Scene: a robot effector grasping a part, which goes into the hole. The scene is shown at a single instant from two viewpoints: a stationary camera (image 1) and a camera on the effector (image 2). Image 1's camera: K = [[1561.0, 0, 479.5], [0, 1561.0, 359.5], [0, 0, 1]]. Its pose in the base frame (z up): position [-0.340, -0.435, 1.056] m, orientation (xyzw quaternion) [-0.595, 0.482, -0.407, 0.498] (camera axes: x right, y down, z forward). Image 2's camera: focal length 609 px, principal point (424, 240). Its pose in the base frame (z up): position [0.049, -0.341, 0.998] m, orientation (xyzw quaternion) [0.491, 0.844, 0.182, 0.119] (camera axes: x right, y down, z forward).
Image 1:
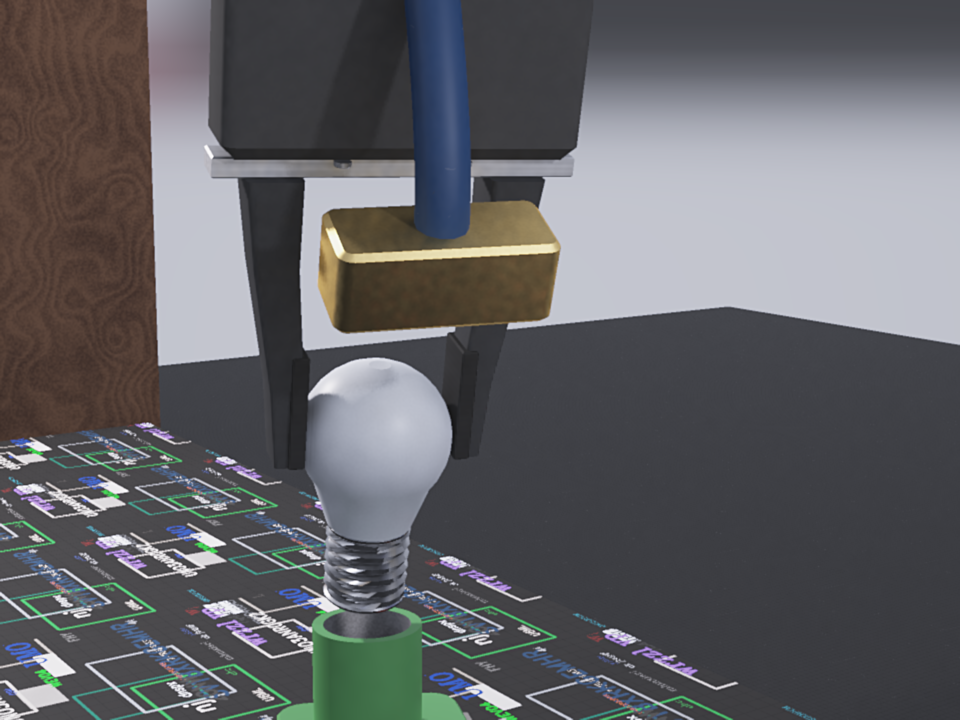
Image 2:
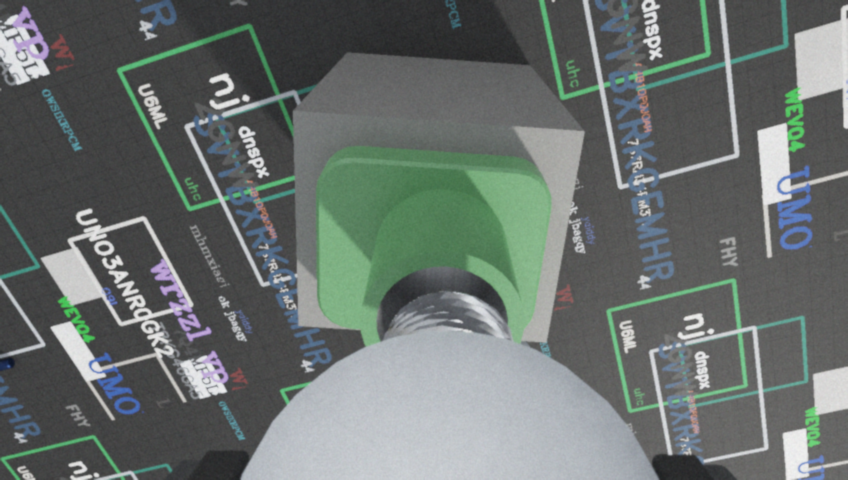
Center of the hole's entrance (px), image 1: (367, 623)
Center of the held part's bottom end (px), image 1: (363, 593)
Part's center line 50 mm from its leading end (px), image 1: (373, 449)
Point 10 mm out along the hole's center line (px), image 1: (366, 592)
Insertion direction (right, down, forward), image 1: [0.00, 0.98, 0.17]
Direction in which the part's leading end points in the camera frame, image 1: [-0.09, 0.92, 0.38]
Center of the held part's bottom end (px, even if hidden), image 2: (447, 352)
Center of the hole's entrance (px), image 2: (442, 325)
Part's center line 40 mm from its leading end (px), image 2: (448, 469)
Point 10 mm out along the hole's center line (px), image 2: (442, 353)
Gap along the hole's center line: 9.8 mm
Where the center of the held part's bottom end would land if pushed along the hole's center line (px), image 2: (446, 324)
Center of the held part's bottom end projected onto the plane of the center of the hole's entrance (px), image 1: (364, 623)
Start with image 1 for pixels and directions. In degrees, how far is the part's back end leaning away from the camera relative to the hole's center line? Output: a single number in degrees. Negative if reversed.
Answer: -13
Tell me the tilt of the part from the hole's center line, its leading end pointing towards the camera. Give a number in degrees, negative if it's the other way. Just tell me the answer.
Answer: -13
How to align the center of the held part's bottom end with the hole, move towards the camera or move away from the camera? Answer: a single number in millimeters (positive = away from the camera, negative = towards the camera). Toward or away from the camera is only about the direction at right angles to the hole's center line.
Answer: 0.5
